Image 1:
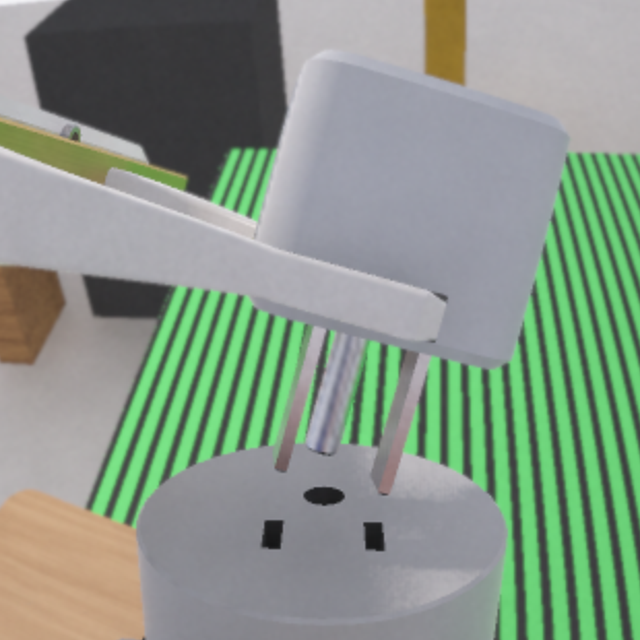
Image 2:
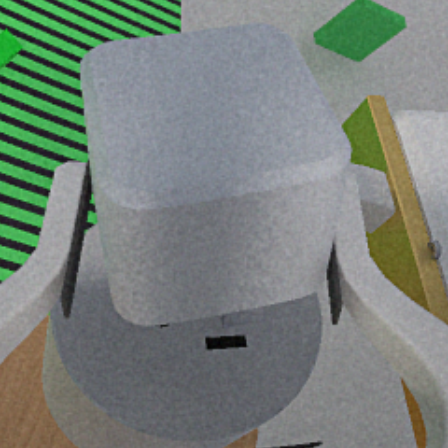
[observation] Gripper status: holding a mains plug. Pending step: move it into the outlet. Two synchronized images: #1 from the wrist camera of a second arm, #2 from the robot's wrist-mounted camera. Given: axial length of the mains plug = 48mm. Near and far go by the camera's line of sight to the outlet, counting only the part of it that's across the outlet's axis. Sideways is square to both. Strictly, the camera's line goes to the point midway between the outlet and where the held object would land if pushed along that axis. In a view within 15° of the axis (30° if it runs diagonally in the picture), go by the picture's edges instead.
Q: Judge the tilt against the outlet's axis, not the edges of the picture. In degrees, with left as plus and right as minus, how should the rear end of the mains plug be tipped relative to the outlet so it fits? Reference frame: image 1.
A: +14°

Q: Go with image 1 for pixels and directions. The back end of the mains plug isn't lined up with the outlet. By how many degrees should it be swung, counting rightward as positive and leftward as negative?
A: -14°

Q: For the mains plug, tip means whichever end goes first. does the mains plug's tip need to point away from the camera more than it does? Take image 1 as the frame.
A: yes

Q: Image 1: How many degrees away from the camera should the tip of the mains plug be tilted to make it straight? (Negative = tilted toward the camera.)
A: 9°
